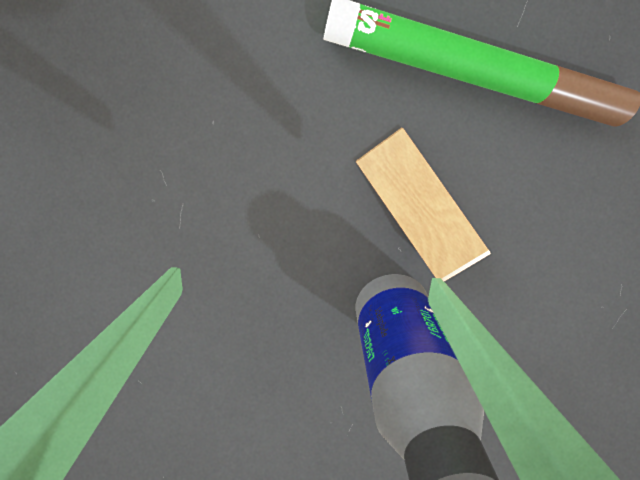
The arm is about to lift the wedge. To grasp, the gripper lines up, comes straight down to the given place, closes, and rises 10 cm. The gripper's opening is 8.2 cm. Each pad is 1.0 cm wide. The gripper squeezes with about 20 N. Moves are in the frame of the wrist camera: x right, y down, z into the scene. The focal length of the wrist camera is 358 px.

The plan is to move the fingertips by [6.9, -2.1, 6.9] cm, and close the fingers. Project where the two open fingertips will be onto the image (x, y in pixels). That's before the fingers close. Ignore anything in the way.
[366, 224] and [521, 231]

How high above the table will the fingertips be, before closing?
0.7 cm

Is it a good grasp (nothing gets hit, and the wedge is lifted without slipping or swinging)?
Yes.

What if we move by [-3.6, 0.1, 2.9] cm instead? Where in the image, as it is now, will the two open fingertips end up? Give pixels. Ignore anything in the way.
[120, 273] and [320, 281]

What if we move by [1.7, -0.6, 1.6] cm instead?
[243, 258] and [462, 266]
